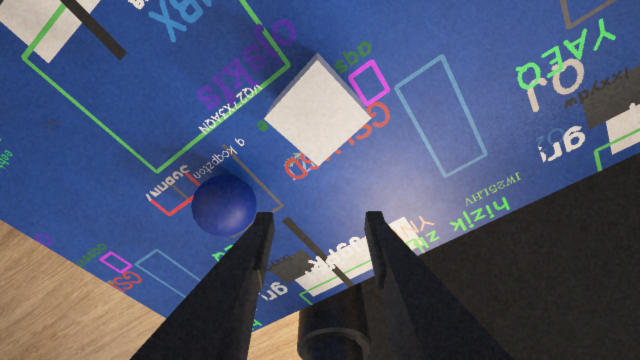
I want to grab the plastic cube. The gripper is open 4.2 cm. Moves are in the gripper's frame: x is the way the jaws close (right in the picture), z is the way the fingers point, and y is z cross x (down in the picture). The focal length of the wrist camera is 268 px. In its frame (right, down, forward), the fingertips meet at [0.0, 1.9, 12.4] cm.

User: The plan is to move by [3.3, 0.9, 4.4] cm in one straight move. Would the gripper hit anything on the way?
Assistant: No.

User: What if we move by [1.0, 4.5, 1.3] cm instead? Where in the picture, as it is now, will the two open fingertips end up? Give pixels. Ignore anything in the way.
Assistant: [301, 267] and [372, 266]

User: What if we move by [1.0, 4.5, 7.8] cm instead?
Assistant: [305, 203] and [358, 202]
